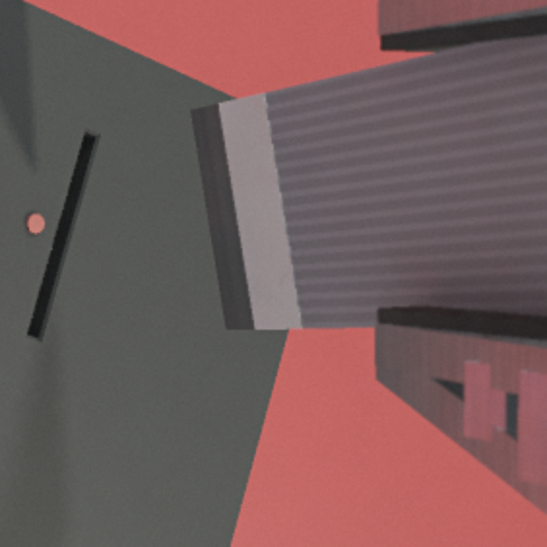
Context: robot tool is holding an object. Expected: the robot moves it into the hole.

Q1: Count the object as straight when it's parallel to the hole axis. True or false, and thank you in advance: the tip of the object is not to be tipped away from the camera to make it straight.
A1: True
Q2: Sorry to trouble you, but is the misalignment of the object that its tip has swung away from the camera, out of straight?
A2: Yes
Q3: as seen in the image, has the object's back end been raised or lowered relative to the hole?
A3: it's been raised.
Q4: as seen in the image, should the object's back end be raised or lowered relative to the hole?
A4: it should be lowered.
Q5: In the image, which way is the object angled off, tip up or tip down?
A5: Tip down
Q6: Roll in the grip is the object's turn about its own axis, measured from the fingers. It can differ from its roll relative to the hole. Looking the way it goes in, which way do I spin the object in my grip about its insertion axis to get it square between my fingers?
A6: Clockwise
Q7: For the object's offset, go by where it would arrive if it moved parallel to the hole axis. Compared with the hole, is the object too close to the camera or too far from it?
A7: Too far
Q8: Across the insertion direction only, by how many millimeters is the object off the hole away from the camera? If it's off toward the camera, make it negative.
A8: +4.8 mm
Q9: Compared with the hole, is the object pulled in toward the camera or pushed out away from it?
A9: Pushed out
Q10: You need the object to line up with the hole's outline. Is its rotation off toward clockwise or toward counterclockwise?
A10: It's off toward counterclockwise.
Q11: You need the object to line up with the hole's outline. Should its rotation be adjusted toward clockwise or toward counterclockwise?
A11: It should be adjusted toward clockwise.
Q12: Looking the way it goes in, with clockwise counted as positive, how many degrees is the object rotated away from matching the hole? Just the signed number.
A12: -26
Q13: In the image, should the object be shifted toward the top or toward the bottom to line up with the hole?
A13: Toward the bottom
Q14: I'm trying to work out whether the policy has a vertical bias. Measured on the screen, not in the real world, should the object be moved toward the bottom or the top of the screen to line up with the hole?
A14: Bottom
